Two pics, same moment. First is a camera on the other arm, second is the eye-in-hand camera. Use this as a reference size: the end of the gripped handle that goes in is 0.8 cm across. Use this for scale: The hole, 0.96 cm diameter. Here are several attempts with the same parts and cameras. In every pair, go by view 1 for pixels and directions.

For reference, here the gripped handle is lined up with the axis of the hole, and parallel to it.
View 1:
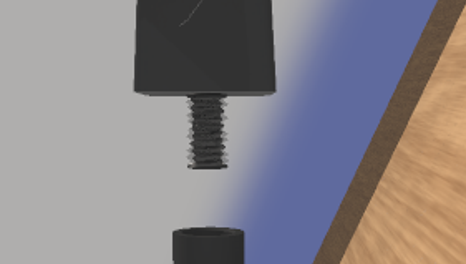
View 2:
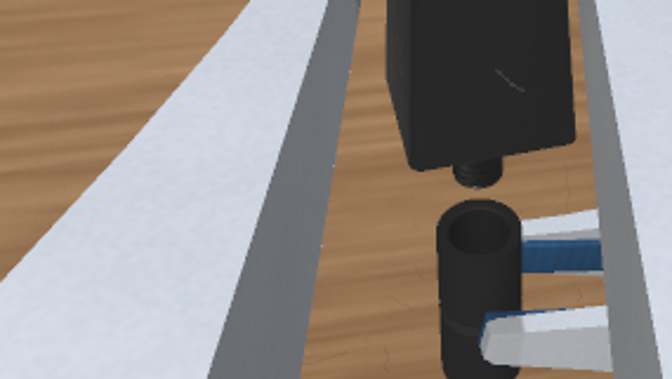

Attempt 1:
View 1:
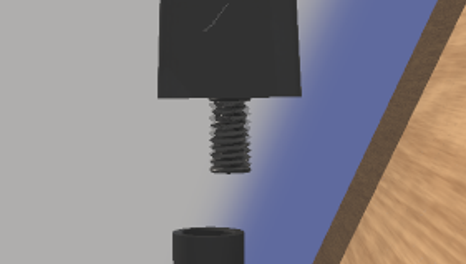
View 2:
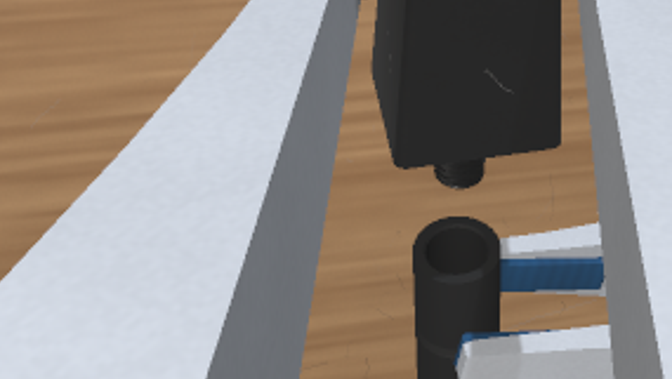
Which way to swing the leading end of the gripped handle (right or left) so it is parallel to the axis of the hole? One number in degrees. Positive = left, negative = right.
1
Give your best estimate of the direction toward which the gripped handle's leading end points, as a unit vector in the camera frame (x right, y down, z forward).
[0.01, 0.96, 0.28]
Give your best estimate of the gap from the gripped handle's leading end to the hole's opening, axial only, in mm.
11.4

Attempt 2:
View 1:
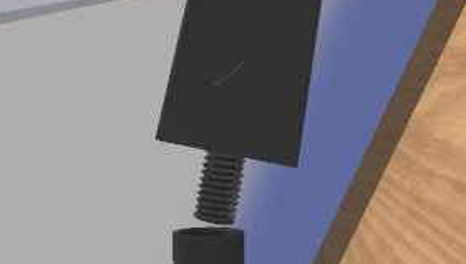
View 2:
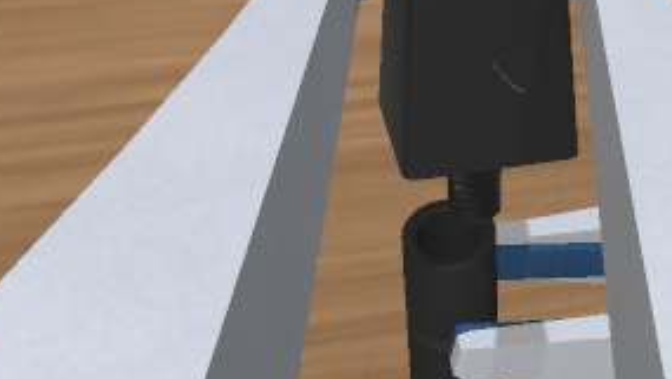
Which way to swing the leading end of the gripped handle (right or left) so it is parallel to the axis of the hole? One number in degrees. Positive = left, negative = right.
-11
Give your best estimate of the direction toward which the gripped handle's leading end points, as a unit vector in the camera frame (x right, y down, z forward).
[-0.19, 0.94, 0.28]
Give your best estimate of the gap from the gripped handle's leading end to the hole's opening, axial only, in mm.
2.8
